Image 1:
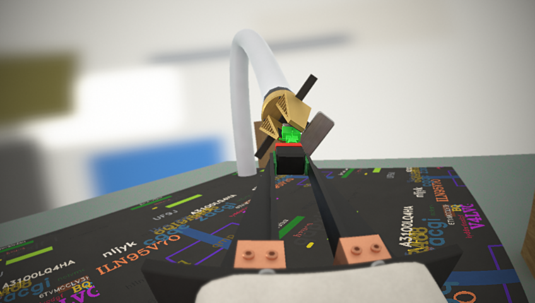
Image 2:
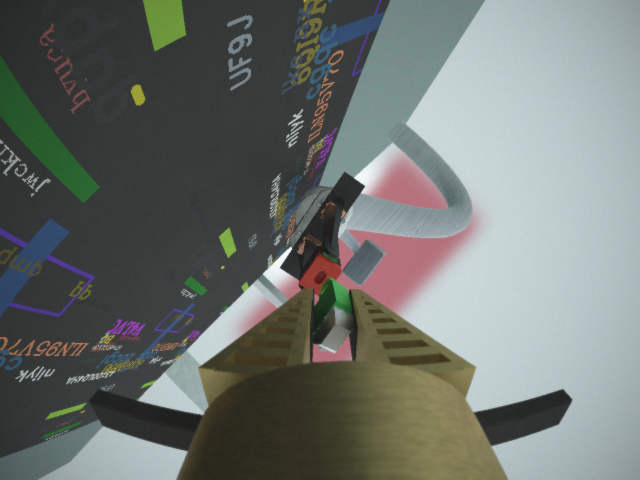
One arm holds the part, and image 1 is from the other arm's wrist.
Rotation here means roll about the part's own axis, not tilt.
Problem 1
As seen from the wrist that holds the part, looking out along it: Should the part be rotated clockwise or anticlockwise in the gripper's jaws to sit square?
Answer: Anticlockwise
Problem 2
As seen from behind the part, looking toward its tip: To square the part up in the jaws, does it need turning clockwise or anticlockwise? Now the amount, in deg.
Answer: Anticlockwise, 30 degrees
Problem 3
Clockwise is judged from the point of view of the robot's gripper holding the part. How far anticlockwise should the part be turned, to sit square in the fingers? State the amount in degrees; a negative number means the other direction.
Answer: 30
